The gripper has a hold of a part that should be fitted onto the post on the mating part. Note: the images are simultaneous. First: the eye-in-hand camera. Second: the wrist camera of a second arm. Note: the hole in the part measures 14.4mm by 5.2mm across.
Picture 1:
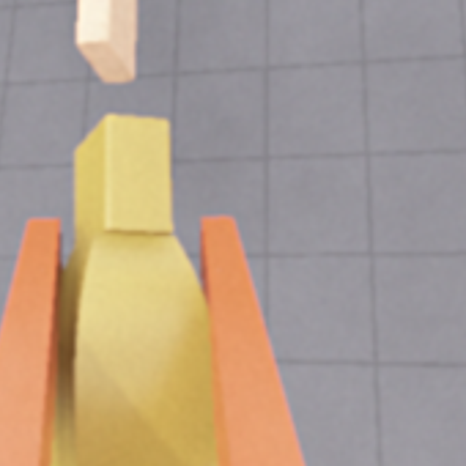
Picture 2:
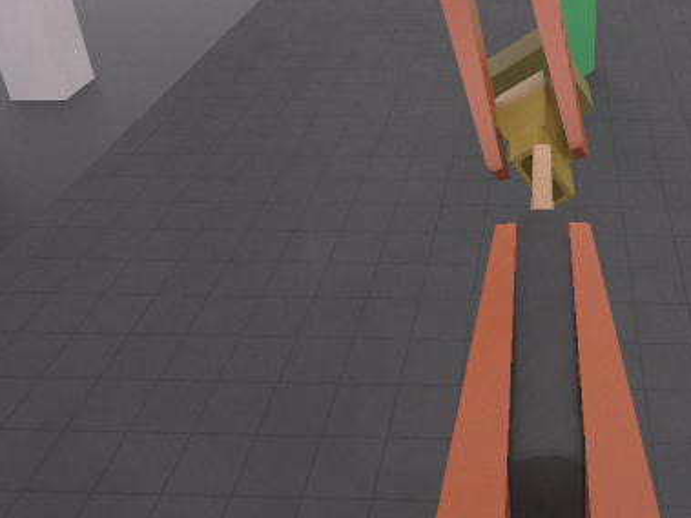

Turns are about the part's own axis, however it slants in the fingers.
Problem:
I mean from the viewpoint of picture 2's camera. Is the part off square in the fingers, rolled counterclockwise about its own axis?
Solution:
Yes

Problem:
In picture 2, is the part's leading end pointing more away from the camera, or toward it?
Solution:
Toward

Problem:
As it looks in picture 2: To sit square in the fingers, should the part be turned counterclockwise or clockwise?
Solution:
Clockwise
